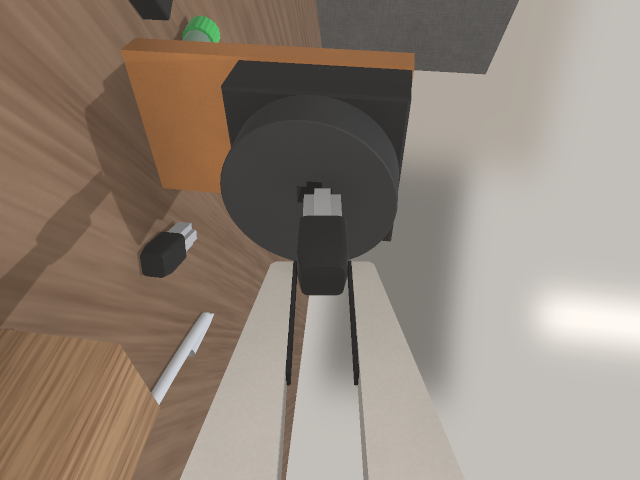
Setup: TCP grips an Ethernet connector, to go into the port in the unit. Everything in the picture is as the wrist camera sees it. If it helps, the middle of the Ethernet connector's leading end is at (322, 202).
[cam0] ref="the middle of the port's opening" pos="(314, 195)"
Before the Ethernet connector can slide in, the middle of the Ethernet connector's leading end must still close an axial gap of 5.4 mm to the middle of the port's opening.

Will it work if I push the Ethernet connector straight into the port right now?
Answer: Not yet. Tilt the Ethernet connector's rear end 7.3° left and 5.2° away from the camera, pivoting on its leading end. Shift the Ethernet connector 3.1 mm left and 2.4 mm away from the camera. Then push it straight in.
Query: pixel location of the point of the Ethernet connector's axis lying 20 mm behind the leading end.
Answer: (322, 242)
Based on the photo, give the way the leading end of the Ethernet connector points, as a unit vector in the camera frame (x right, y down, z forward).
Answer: [0.00, -0.65, 0.76]
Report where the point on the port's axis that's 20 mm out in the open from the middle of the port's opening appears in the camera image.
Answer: (303, 236)
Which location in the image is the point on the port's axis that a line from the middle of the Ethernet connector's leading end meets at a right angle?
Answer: (311, 205)
